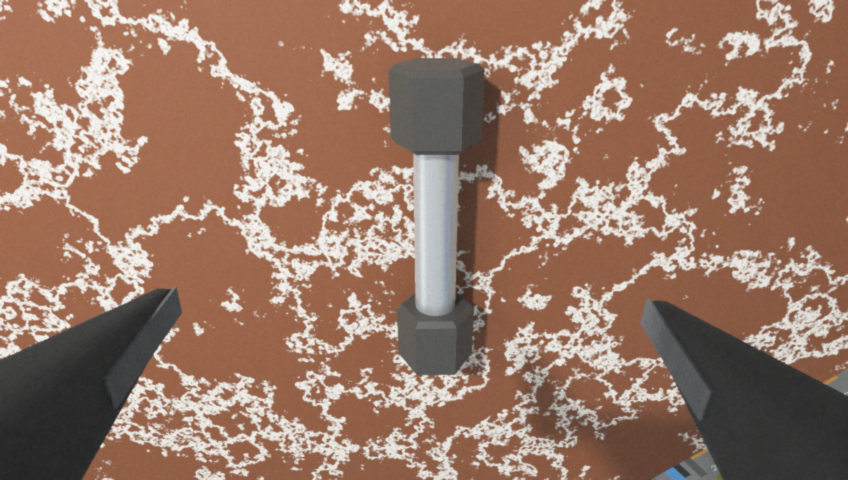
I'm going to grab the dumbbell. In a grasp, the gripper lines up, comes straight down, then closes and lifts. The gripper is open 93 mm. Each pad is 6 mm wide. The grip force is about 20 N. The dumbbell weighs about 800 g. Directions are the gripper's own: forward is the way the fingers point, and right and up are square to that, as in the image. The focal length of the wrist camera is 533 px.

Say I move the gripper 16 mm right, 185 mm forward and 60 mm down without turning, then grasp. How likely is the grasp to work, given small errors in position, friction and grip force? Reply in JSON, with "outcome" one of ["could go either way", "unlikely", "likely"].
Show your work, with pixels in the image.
Open fingertips: [360, 203] and [526, 208]
Their height above the table: 15 mm
Way in: clear.
The fingers overlap it by 17 mm from their tips.
Width at the pads: 23 mm
Once gripped, the pads press on it head-on.
Weight: about 800 g
Center of mass: [435, 230], 13 mm horizontally from the middle of where it's gripped
The pads can hold that.
Answer: {"outcome": "likely"}

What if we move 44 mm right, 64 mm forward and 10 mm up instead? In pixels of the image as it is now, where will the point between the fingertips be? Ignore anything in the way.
[562, 159]

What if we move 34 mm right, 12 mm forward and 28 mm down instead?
[549, 377]

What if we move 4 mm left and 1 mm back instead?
[393, 307]

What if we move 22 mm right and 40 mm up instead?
[548, 111]
